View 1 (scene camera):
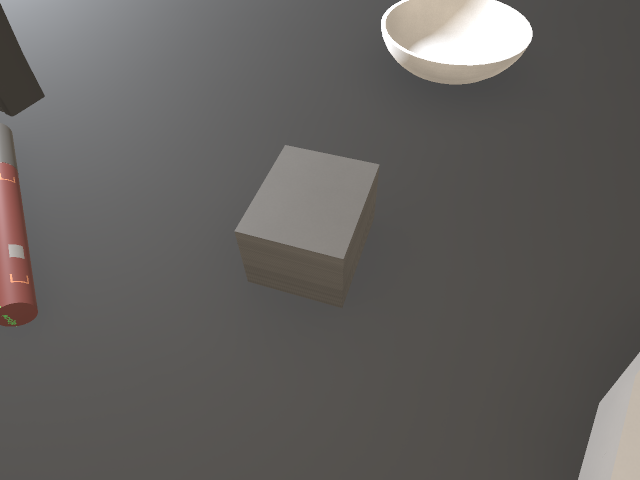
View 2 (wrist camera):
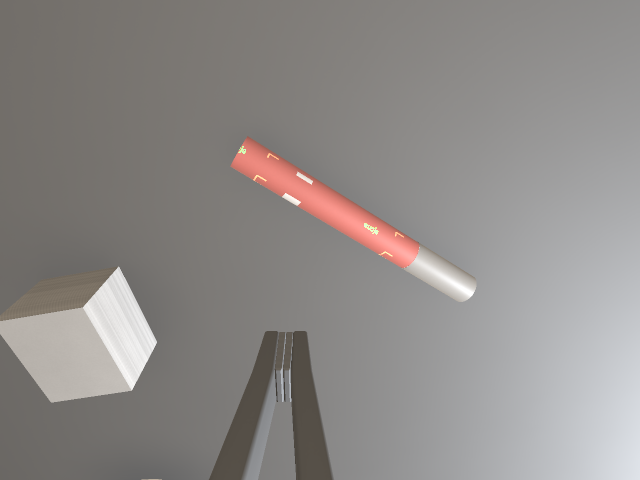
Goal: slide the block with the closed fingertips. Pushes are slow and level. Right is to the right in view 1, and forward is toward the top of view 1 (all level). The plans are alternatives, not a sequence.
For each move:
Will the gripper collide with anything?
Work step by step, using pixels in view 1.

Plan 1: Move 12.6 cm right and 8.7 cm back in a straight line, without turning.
Path of the gripper's tip: (16, 100) to (329, 273)
Height above the table: 7.1 cm to 7.1 cm
Nothing is in the way.
Answer: No

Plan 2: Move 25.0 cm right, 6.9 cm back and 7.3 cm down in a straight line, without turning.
Path of the gripper's tip: (16, 100) to (619, 330)
Height above the table: 7.1 cm to -0.2 cm
After 12.7 cm, a finger hits the block at (295, 221).
Answer: Yes

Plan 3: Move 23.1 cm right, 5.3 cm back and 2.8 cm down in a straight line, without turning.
Path of the gripper's tip: (16, 100) to (610, 236)
Height above the table: 7.1 cm to 4.3 cm
Nothing is in the way.
Answer: No
